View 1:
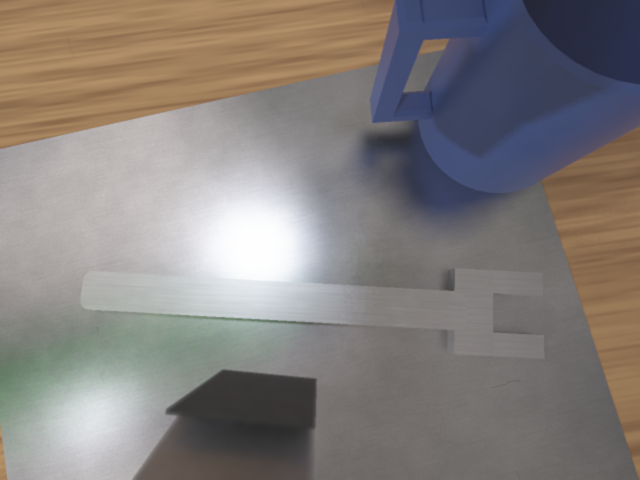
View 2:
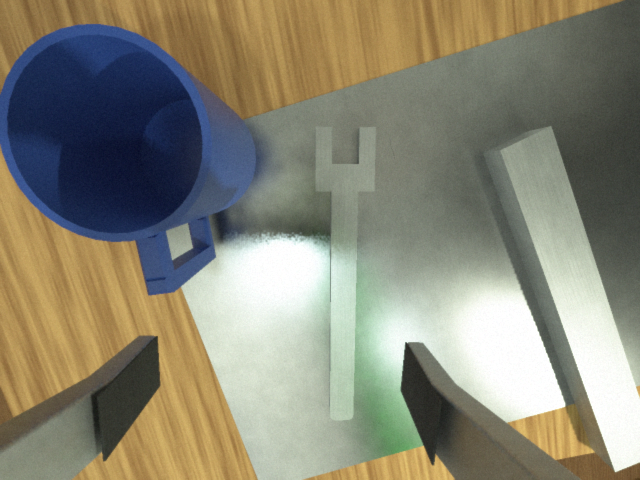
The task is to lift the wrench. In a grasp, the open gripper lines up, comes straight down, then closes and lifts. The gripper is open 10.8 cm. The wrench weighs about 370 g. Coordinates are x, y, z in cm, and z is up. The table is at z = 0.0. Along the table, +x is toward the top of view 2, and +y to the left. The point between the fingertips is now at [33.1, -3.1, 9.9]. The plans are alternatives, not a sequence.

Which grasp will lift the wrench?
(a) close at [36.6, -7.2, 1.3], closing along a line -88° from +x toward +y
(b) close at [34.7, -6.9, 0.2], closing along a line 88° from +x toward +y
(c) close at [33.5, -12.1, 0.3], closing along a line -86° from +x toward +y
(b)

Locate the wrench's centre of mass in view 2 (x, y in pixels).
[343, 270]

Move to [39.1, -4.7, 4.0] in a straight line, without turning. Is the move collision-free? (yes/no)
no

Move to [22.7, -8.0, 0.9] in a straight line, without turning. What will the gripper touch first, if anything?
Nothing

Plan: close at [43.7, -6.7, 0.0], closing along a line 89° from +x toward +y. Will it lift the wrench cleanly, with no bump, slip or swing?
No

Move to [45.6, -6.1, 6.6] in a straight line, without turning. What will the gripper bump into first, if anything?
The mug
